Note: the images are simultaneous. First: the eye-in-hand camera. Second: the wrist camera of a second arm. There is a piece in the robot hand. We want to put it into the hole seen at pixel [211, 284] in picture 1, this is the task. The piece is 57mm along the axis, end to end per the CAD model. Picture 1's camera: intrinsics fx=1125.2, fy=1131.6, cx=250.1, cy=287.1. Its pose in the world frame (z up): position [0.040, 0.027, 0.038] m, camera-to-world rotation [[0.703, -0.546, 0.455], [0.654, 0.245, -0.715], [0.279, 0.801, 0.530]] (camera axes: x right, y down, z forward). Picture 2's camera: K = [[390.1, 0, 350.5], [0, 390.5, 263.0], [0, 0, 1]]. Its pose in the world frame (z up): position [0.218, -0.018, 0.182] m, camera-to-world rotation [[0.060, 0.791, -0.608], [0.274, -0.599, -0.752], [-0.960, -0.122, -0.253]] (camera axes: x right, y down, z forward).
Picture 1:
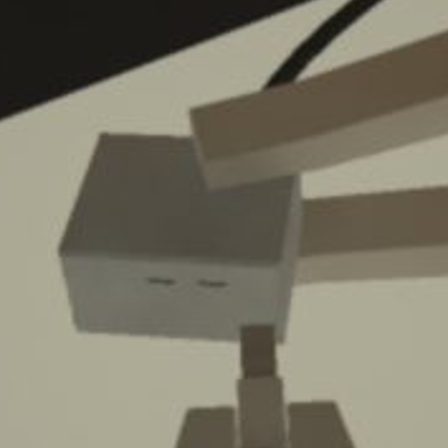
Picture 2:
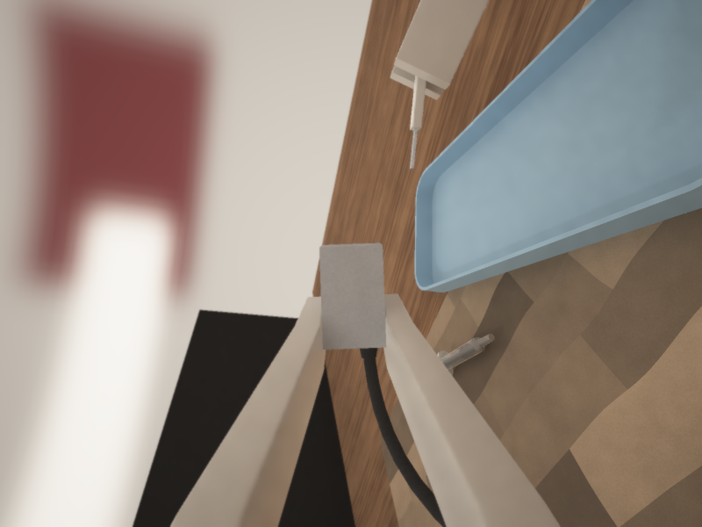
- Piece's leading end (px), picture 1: (256, 326)
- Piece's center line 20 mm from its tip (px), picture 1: (261, 420)
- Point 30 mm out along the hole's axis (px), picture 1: (182, 417)
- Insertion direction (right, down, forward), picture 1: [0.13, -0.70, 0.70]
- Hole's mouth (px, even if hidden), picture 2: (364, 245)
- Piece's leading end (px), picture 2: (411, 168)
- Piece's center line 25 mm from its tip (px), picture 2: (419, 89)
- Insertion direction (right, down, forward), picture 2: [0.04, 1.00, 0.00]
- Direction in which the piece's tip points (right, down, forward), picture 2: [-0.08, 0.98, 0.16]
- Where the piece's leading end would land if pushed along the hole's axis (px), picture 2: (414, 241)
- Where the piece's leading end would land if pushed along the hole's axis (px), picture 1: (275, 218)
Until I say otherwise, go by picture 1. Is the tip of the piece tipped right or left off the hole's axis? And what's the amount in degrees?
Left, 8°
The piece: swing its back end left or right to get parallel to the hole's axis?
Left
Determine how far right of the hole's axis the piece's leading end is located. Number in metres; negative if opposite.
0.0086
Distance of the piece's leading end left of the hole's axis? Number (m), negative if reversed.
-0.0086
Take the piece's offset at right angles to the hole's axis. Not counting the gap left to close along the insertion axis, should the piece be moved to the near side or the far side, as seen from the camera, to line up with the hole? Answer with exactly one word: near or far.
far
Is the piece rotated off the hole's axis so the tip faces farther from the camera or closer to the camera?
Farther
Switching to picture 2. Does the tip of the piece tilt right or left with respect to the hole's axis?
Left
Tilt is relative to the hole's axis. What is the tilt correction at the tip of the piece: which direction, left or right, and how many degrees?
Right, 7°
